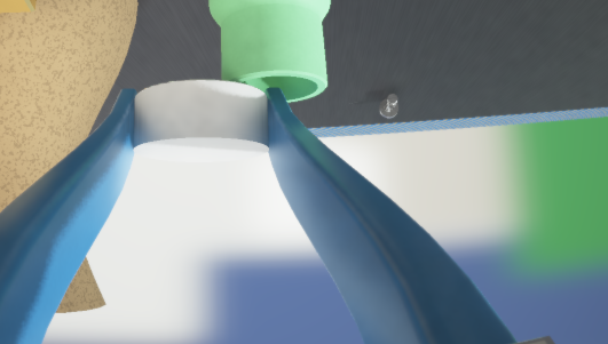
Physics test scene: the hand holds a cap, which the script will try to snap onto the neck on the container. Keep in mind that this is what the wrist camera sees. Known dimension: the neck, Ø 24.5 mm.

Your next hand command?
Shift the cap 17.2 mm to the right. Then push it straight on.

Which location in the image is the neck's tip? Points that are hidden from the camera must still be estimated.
(274, 89)

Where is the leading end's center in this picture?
(200, 99)

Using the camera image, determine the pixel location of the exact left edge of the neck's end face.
(224, 91)

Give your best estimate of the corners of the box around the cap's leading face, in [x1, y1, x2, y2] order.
[134, 78, 266, 116]

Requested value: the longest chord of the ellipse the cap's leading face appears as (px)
132

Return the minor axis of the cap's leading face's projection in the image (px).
37

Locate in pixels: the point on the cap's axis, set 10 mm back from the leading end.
(201, 142)

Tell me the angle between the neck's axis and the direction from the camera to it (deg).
73

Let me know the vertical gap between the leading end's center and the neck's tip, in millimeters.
1.9

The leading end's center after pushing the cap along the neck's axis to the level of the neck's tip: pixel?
(200, 91)
